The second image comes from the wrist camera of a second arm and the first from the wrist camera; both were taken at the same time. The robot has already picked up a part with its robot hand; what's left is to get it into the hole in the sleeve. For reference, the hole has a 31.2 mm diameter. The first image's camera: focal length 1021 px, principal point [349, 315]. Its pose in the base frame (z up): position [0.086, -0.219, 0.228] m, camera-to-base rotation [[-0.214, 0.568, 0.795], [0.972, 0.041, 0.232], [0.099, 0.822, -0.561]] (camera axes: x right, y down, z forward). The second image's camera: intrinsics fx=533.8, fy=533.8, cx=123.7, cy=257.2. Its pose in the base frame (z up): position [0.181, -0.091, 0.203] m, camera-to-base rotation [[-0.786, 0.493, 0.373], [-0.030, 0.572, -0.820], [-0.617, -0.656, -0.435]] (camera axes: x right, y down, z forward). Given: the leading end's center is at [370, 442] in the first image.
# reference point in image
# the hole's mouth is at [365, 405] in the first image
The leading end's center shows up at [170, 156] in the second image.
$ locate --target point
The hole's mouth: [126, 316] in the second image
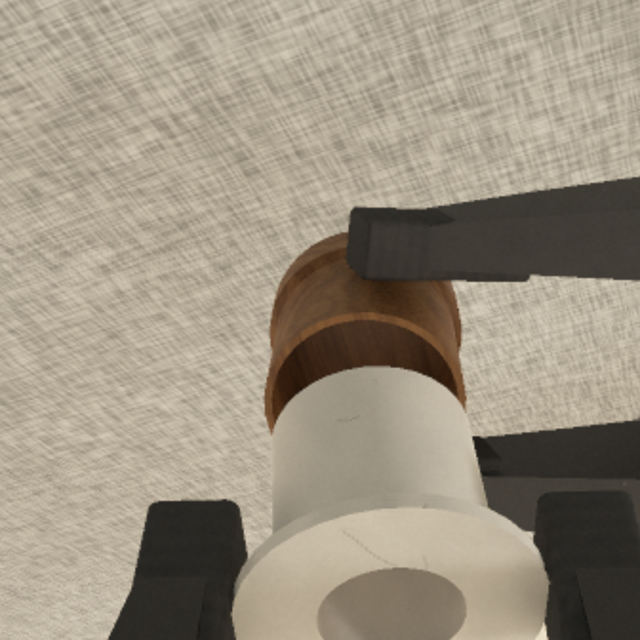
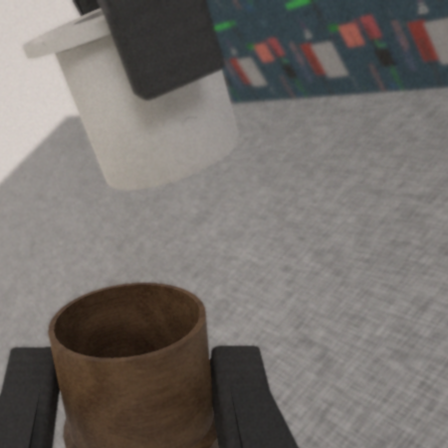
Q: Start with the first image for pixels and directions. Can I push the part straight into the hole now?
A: Not yet. Tilt the part's rear end 5° to the left and 13° toward the viewer, pivoting on its leading end. Move the part 13 mm away from the viewer. Then slide it straight in.
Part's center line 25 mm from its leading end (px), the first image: [389, 597]
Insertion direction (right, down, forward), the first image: [0.02, -0.41, 0.91]
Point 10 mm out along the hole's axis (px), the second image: [120, 274]
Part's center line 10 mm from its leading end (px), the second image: [153, 105]
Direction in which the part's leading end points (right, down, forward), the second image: [0.34, 0.82, 0.45]
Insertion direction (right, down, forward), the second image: [0.13, 0.92, 0.38]
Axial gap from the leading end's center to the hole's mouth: 33 mm
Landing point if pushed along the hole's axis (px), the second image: [185, 309]
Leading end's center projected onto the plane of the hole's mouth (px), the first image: [370, 336]
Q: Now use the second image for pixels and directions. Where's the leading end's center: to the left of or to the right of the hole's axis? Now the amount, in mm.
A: Right, 13 mm
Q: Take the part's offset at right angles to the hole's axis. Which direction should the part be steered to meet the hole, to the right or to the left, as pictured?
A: It should be steered to the left.
